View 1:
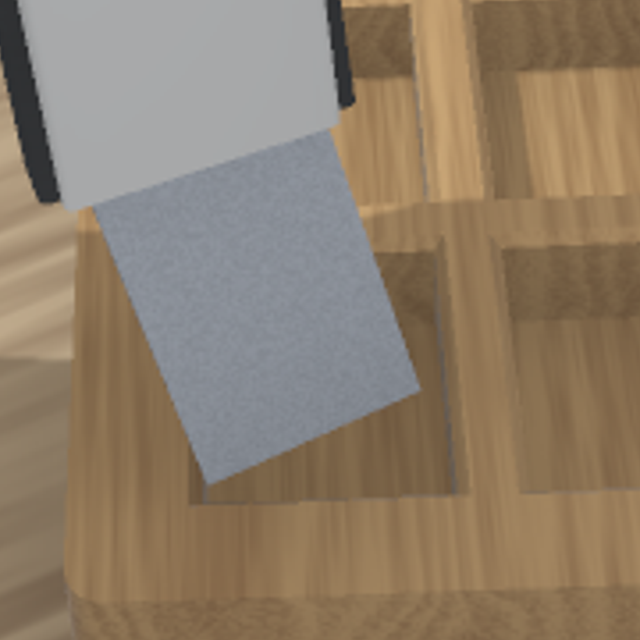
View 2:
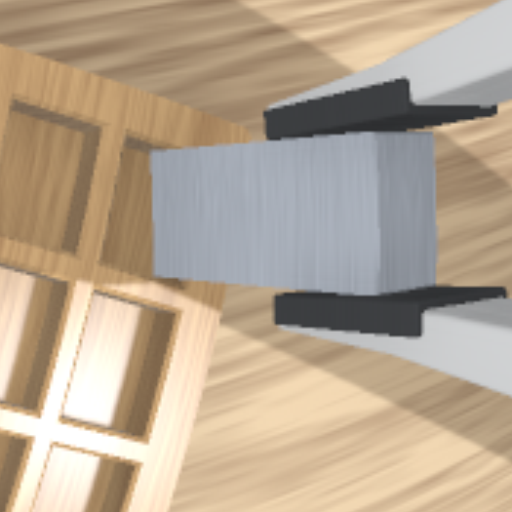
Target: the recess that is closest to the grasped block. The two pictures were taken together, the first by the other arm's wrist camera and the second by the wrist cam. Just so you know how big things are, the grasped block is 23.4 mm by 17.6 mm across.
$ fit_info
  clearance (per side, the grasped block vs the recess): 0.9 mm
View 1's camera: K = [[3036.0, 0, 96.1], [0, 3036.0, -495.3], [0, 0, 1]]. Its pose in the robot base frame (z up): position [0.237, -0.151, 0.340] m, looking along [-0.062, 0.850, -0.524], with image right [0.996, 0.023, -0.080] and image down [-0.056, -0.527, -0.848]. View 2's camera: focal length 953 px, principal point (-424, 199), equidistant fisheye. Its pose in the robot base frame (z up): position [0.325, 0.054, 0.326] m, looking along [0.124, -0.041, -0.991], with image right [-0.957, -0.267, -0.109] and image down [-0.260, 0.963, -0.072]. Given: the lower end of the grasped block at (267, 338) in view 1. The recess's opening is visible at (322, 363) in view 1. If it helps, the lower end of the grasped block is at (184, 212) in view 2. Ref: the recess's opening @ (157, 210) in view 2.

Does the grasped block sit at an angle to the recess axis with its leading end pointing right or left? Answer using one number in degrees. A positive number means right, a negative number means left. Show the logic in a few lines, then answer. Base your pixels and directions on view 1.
Leading end at (267, 338)
10 mm back along its center line: (233, 250)
If it were straight, that would be at (261, 247)
The difference has a component of 27.5 px left
At about 12.94 px/mm, that's 27.5 / 12.94 = 2.1 mm
Its back end leans asin(2.1 / 10) = 12° that way, so its leading end points right
=> 12
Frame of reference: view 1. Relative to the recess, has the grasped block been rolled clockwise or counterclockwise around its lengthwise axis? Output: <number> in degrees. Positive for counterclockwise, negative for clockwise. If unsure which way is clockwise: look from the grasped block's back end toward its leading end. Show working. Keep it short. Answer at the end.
Across its leading end, its midline runs from (170, 382) to (364, 295)
Matched to the recess, that would run from (165, 358) to (371, 318)
So it's rolled about 18° counterclockwise
=> 18
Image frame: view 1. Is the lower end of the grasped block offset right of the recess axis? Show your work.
Leading end at (267, 338), recess at (322, 363)
Gap along the axis ≈ 3.6 mm
Pushed straight in, it lands at (270, 370)
Its miss has a component of 52.6 px left
Scale that way ≈ 12.56 px/mm
Offset = 52.6 / 12.56 = 4.2 mm
=> No
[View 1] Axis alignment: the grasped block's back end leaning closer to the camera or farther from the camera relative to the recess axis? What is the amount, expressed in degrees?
0 degrees
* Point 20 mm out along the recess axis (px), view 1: (311, 180)
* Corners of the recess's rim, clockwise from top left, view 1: (199, 252), (433, 242), (457, 486), (201, 495)
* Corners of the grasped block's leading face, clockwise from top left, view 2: (150, 153), (211, 152), (214, 267), (153, 273)
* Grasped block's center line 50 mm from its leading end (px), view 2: (382, 211)
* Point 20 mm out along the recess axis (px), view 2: (208, 203)
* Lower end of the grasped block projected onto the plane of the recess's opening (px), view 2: (175, 213)
